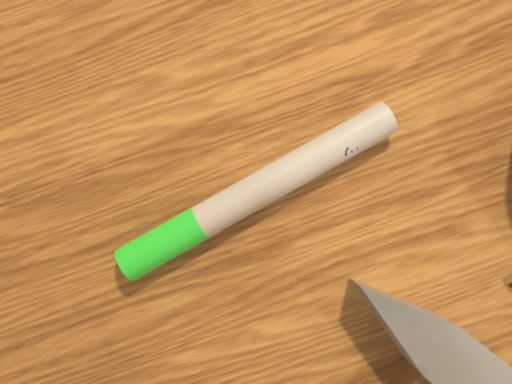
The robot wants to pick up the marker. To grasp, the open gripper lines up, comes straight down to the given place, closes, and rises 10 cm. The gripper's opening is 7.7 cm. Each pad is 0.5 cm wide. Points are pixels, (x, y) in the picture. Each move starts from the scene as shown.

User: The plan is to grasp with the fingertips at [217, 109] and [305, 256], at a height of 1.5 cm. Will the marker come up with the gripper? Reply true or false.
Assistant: false

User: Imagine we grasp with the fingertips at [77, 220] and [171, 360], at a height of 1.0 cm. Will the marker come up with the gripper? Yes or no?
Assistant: No

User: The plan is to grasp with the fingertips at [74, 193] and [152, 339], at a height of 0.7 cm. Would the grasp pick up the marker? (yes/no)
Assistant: no

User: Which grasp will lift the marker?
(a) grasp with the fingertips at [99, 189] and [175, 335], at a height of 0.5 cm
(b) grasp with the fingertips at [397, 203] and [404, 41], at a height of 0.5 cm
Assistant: (a)

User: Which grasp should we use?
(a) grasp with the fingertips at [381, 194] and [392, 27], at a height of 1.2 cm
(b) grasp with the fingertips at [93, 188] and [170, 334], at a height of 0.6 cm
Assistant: (b)
